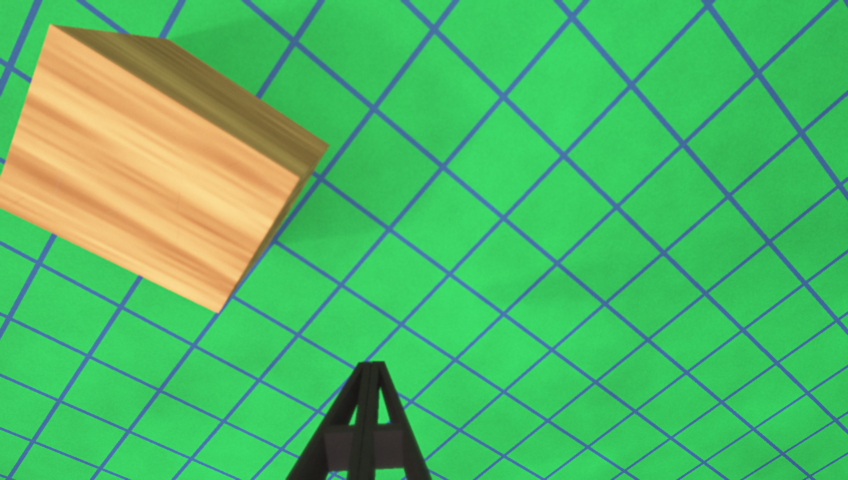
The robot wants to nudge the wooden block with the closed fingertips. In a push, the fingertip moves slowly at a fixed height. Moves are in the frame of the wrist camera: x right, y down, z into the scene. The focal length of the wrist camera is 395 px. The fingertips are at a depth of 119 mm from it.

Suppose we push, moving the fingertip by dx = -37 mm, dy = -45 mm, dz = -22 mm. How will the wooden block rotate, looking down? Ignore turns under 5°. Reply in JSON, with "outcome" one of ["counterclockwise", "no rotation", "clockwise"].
{"outcome": "no rotation"}
